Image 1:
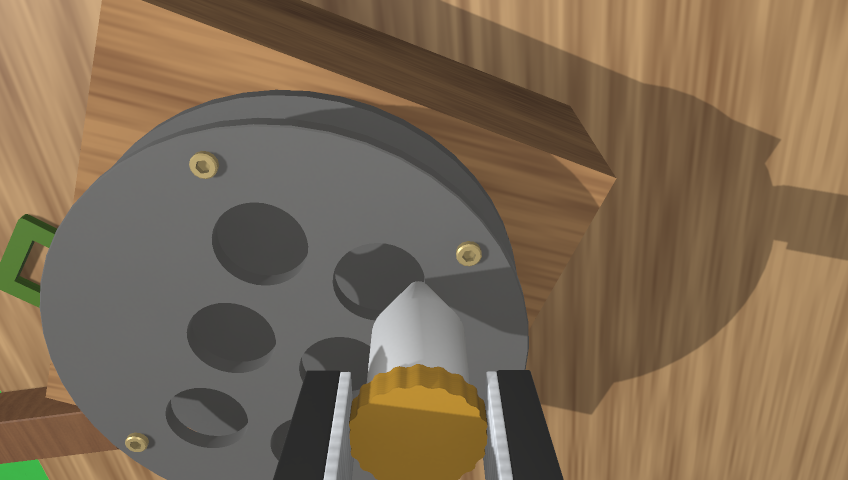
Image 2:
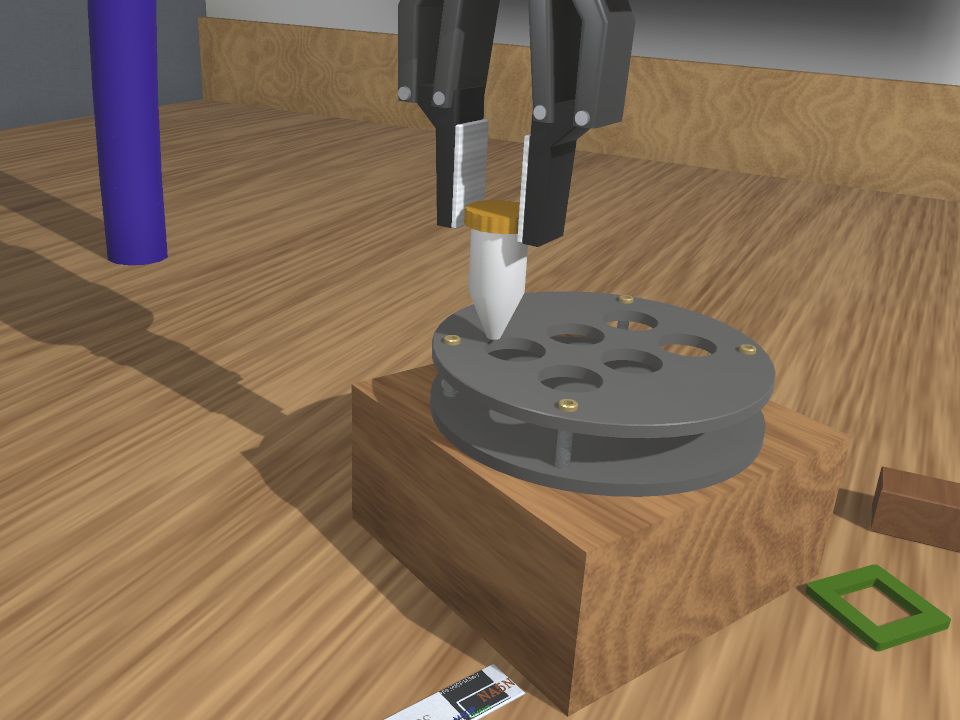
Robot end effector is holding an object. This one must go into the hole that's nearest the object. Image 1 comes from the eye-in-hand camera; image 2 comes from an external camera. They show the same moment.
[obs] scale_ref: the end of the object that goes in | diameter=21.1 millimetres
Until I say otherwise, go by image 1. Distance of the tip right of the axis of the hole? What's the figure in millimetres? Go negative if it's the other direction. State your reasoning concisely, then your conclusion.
Tip at (418, 290), hole at (378, 283)
Gap along the axis ≈ 2.2 mm
Pushed straight in, it lands at (418, 285)
Its miss has a component of 39.5 px right
Scale that way ≈ 3.93 px/mm
Offset = 39.5 / 3.93 = 10.1 mm
So: 10.1
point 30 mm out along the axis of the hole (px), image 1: (371, 359)
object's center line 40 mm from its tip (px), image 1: (418, 401)
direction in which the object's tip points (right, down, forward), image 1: [-0.01, -0.49, 0.87]
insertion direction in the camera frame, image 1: [-0.01, -0.49, 0.87]
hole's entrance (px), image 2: (515, 349)
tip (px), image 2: (493, 337)
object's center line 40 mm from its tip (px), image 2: (499, 235)
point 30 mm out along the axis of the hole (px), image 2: (520, 273)
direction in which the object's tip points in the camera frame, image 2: [-0.05, 0.92, 0.40]
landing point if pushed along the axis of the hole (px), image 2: (493, 342)
